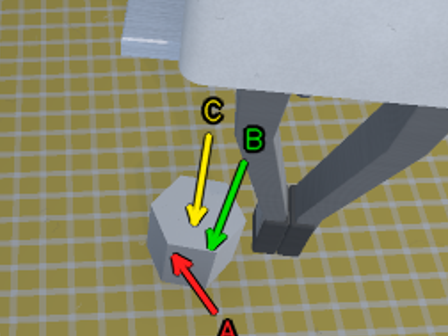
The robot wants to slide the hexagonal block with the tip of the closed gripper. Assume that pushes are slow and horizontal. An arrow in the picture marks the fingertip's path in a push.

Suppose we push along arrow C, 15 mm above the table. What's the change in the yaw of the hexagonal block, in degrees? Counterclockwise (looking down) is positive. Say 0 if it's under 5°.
0
